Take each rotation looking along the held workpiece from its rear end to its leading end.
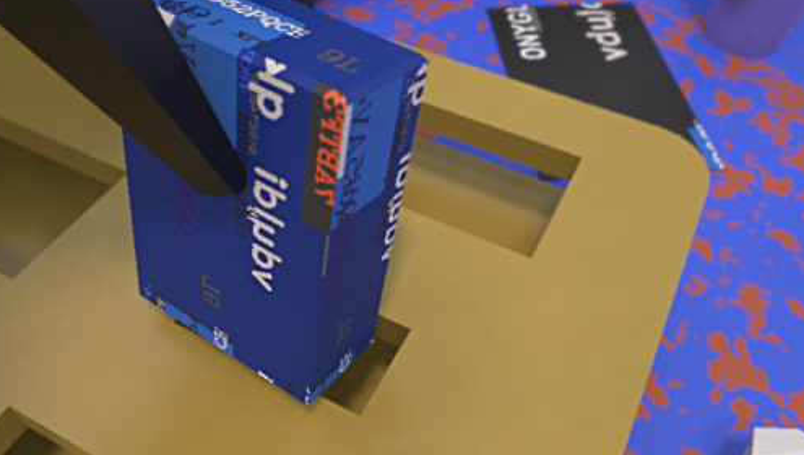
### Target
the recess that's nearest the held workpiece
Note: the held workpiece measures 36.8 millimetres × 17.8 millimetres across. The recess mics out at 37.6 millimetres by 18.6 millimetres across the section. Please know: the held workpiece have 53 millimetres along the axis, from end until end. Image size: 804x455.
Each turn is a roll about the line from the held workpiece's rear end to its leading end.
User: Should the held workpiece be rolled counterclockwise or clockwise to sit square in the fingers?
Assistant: counterclockwise
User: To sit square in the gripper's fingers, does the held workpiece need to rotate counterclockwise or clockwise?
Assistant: counterclockwise
